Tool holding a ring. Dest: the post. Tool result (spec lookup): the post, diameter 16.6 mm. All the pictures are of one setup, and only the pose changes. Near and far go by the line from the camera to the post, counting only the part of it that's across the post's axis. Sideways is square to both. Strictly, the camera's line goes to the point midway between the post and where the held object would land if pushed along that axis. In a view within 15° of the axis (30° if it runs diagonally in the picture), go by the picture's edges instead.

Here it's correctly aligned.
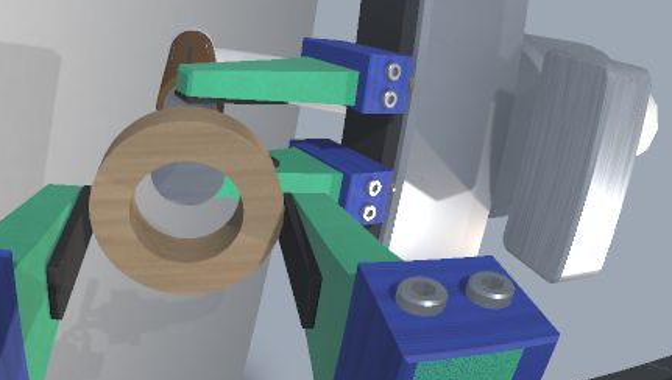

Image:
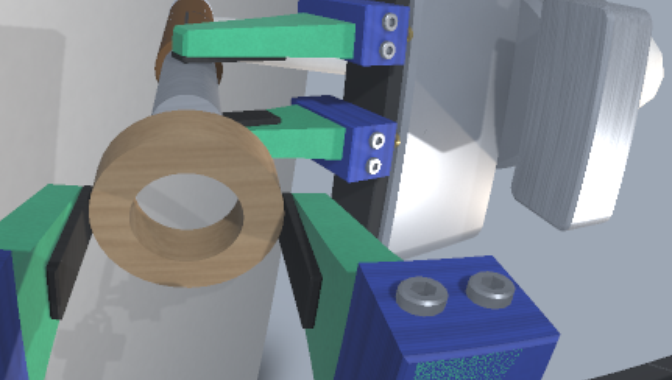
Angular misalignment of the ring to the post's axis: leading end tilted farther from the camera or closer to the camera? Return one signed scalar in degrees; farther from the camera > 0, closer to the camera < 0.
-9
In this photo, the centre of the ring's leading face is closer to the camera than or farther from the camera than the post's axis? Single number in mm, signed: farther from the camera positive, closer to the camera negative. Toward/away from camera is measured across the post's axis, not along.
7
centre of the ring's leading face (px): (186, 189)

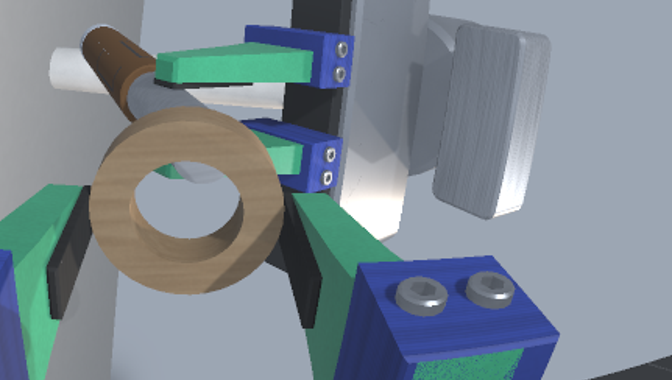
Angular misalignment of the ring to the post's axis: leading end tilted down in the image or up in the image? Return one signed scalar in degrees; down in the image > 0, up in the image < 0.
0
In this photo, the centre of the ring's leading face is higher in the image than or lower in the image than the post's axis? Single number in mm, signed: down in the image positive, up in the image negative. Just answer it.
2
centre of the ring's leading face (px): (187, 192)

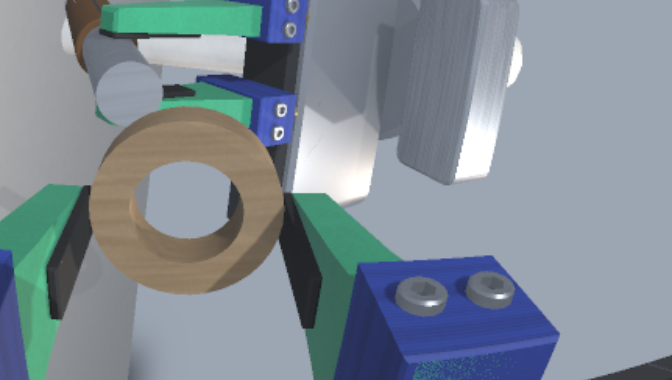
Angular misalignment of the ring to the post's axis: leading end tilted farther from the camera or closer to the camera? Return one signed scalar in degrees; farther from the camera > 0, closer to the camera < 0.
9
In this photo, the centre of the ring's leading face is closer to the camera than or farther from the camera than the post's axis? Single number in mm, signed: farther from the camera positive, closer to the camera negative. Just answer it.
14
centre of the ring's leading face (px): (187, 192)

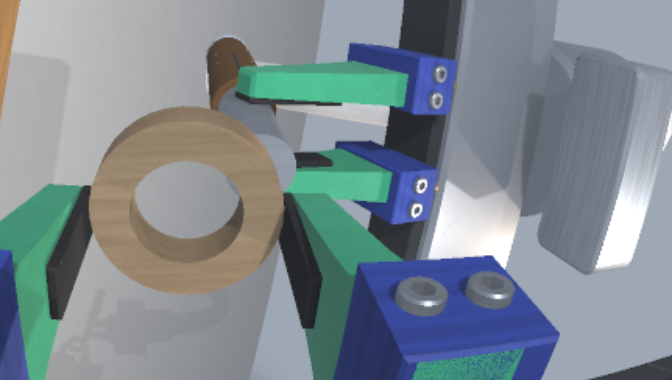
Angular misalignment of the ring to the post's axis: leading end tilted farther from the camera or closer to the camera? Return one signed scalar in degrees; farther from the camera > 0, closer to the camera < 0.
-1
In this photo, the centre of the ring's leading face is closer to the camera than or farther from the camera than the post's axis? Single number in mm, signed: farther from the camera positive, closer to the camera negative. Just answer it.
-3
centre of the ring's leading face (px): (187, 192)

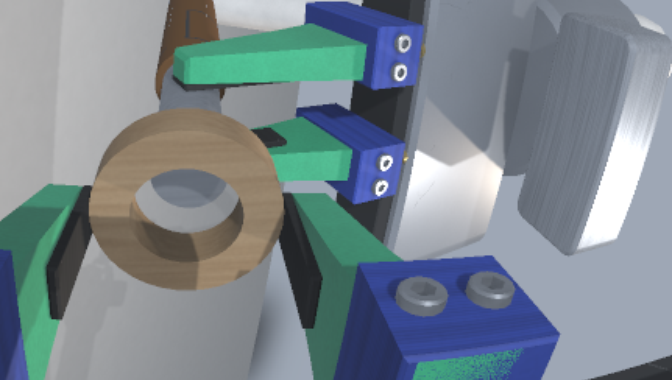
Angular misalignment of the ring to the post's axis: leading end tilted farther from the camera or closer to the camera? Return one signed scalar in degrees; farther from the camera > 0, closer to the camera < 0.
0
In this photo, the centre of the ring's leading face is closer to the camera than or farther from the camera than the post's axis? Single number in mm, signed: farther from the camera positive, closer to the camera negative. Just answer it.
0
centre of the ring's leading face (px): (186, 190)
